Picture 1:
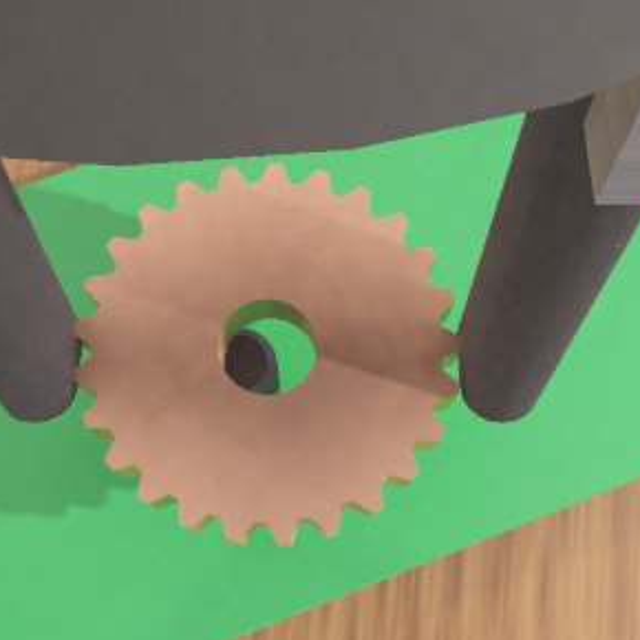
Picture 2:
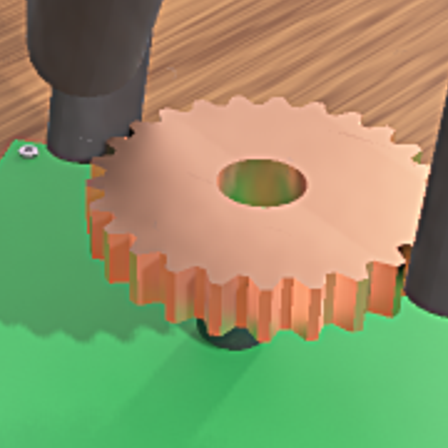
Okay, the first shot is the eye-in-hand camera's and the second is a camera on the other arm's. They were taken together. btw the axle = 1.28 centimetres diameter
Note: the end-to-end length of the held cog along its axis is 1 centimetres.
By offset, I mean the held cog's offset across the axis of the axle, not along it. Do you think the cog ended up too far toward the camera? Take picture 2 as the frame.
Yes
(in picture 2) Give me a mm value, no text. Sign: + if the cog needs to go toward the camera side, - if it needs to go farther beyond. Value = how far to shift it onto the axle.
-4.7
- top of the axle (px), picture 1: (238, 362)
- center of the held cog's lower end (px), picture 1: (270, 363)
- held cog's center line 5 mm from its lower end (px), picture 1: (268, 354)
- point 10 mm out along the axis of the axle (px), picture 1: (233, 346)
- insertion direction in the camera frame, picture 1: [0.00, 0.16, 0.99]
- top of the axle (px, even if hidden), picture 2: (236, 251)
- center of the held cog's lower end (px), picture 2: (259, 230)
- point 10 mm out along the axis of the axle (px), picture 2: (238, 203)
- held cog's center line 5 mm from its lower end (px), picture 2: (260, 205)
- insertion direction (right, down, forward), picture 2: [0.08, 0.86, 0.50]
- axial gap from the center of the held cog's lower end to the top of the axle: 7.9 mm
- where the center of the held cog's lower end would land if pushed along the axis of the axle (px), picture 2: (257, 269)
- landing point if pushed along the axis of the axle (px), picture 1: (272, 375)
